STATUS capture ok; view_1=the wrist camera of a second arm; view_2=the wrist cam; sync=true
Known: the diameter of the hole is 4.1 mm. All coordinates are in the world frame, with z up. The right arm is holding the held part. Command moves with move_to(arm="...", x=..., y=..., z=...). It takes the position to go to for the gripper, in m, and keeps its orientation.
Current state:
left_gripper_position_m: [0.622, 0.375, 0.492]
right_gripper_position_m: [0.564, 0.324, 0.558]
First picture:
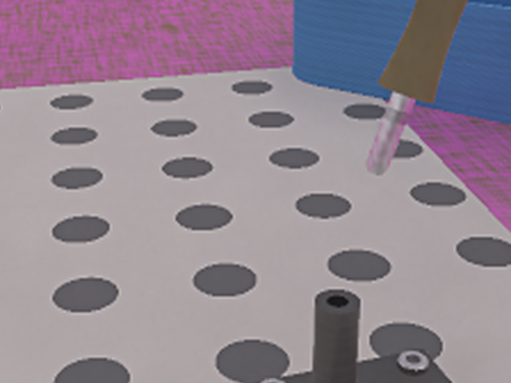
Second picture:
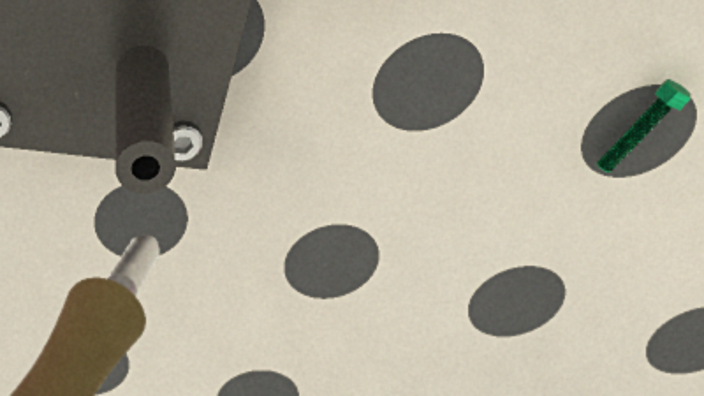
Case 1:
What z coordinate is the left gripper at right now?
0.492 m
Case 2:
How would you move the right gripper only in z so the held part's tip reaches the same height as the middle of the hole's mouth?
move_to(arm="right", x=0.564, y=0.324, z=0.528)
